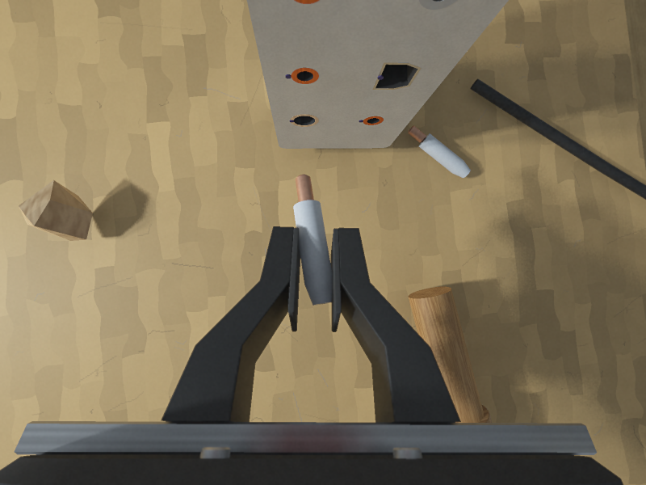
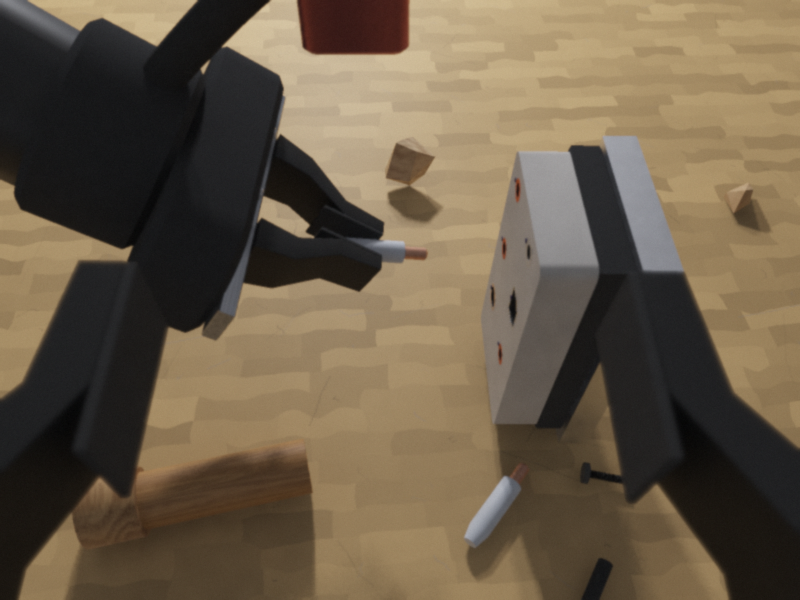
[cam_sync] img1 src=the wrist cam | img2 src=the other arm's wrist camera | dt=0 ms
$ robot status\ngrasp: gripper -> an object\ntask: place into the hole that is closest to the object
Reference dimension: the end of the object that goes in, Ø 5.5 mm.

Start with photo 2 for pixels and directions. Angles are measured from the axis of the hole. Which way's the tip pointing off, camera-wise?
Away from the camera.

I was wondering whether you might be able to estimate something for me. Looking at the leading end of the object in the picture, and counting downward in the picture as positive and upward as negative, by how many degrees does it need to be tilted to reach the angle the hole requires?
-3°

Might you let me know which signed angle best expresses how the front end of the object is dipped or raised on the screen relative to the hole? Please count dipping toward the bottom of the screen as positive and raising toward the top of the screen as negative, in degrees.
+3°

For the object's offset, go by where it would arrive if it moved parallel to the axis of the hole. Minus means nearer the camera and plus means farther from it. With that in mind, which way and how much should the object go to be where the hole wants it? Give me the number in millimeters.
-5.7 mm
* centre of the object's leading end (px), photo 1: (302, 176)
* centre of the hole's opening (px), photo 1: (305, 76)
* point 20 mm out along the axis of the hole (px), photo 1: (306, 134)
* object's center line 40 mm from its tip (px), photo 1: (319, 288)
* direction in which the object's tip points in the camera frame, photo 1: [-0.16, -0.96, 0.24]
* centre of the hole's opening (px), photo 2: (504, 248)
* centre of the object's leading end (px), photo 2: (426, 254)
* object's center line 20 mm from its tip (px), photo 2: (381, 251)
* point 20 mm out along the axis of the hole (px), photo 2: (457, 248)
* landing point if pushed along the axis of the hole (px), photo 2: (501, 254)
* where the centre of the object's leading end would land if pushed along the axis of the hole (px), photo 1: (300, 86)
